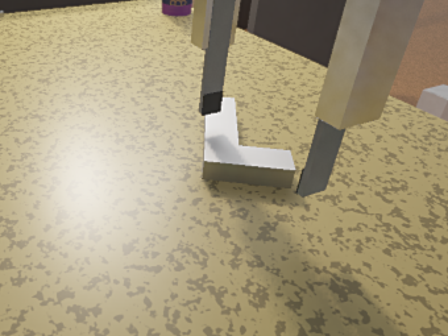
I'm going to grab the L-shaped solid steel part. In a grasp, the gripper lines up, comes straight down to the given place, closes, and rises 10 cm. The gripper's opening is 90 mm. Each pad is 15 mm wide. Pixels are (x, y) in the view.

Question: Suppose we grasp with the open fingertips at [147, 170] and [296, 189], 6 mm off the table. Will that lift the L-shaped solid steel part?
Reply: No.
